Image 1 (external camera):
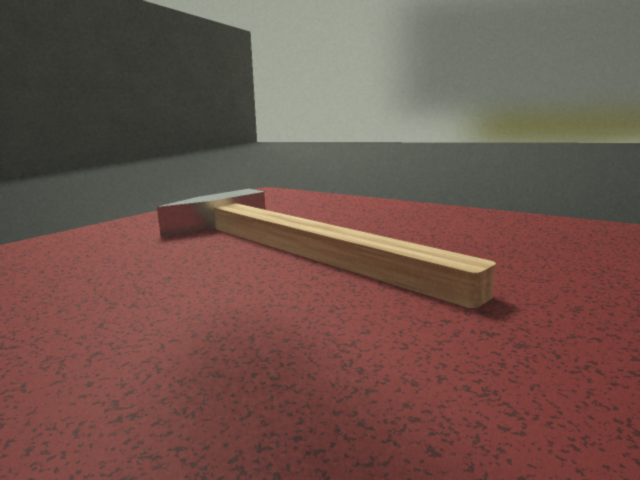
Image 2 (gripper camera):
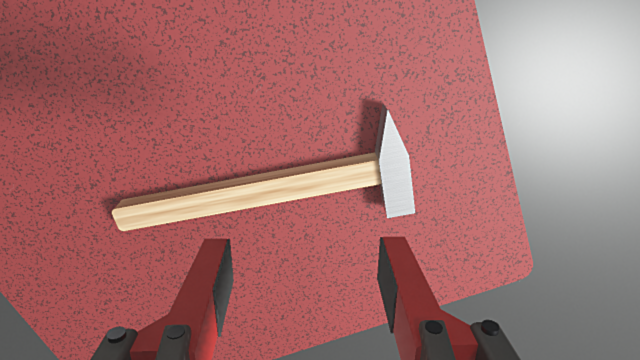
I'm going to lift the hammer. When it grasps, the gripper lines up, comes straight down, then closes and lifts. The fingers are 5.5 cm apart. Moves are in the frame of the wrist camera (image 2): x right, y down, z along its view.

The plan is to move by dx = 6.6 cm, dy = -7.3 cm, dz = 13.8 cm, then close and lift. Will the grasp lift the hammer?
Yes.

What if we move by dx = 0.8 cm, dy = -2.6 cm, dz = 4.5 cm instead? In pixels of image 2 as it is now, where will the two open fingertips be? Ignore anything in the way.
(268, 187) and (383, 186)

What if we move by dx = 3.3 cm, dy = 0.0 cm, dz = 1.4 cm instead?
(319, 253) and (453, 251)
